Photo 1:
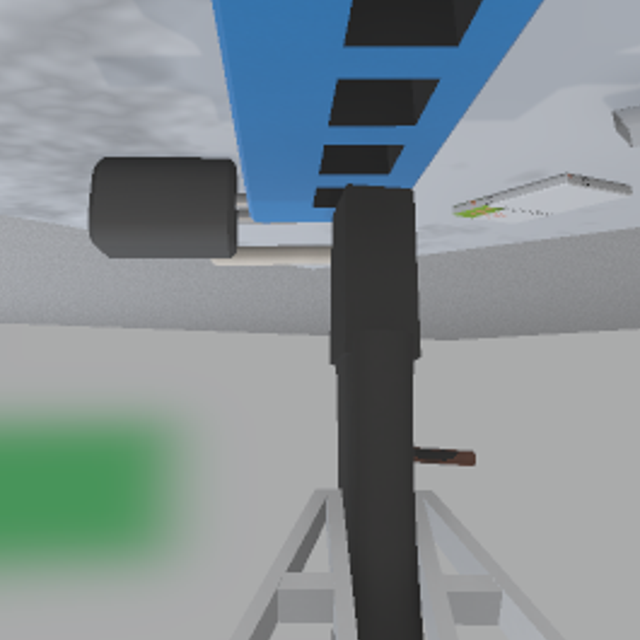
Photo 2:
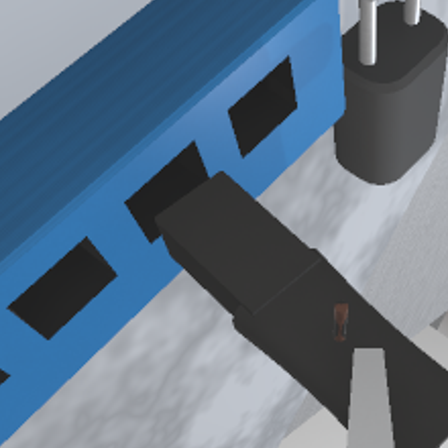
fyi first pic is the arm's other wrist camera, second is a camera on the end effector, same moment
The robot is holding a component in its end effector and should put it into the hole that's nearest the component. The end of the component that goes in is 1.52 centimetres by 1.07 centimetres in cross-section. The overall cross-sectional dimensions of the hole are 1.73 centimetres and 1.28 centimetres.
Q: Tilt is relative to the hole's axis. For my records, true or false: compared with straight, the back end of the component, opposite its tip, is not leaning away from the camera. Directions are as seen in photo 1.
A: True
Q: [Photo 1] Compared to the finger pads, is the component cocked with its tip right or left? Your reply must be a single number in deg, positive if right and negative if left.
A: +3
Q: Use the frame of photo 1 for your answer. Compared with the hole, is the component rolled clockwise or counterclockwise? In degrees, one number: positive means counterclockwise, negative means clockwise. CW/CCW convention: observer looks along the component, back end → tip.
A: -4
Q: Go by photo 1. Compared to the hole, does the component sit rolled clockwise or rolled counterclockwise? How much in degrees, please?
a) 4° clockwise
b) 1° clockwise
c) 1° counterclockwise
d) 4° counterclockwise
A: a
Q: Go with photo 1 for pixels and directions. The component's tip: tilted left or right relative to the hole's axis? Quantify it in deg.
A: right, 2°
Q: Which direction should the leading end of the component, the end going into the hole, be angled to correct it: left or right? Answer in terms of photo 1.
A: left
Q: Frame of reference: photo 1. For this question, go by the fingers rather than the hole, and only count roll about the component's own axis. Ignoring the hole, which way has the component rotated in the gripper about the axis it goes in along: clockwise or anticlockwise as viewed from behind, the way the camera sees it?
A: clockwise
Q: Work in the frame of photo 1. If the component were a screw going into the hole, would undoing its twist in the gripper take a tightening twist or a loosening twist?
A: It would take a loosening twist of 4 degrees.
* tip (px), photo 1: [370, 201]
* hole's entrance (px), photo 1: [358, 160]
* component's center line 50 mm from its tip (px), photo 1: [374, 560]
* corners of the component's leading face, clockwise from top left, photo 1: [346, 183], [411, 188], [391, 216], [333, 212]
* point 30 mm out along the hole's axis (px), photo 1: [368, 347]
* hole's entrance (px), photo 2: [171, 194]
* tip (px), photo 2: [193, 212]
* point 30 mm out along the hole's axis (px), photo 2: [292, 281]
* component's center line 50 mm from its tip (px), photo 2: [394, 398]
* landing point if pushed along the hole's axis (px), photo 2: [165, 191]
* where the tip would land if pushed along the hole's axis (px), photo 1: [368, 159]
